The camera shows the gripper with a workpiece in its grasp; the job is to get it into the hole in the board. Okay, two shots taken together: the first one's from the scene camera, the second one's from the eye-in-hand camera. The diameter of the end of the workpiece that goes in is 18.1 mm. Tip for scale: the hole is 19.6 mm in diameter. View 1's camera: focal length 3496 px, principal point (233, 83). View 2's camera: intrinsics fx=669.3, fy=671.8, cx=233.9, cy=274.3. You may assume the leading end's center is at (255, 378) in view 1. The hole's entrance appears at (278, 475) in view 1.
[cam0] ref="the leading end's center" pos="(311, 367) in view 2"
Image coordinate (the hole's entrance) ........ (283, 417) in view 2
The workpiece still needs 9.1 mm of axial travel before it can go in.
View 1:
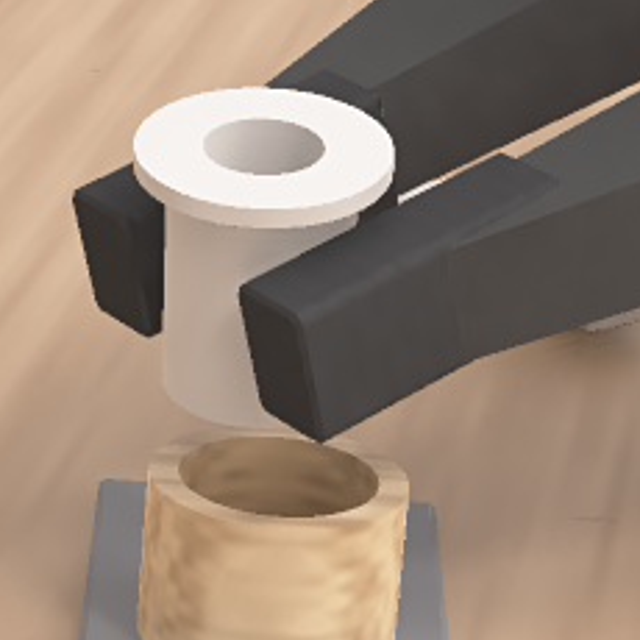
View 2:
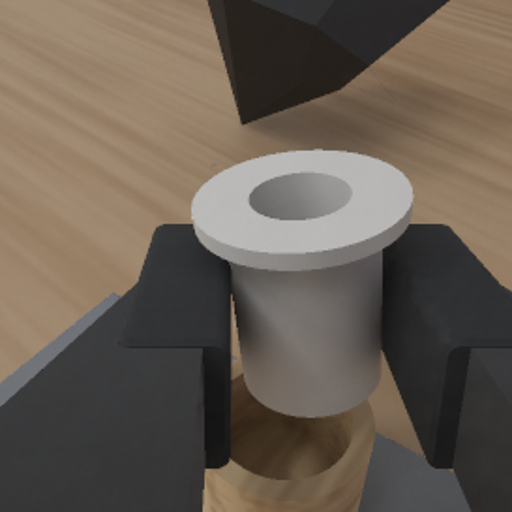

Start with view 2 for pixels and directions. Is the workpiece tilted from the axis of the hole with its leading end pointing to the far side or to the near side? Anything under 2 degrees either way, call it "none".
near side

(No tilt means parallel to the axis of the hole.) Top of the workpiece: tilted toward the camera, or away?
Away

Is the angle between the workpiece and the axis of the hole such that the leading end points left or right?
right

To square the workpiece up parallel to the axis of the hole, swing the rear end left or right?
right

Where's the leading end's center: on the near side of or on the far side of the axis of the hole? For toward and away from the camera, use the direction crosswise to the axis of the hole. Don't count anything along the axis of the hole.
far side

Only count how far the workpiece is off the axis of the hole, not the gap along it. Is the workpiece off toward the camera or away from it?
away

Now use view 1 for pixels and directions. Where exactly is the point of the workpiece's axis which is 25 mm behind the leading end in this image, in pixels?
(263, 149)

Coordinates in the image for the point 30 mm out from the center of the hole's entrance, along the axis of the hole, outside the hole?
(303, 182)

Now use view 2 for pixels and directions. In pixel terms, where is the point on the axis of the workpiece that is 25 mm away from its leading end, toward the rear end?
(300, 197)

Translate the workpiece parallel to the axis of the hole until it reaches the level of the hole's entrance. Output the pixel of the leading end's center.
(306, 410)

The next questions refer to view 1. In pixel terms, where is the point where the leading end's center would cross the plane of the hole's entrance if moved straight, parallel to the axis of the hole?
(248, 465)
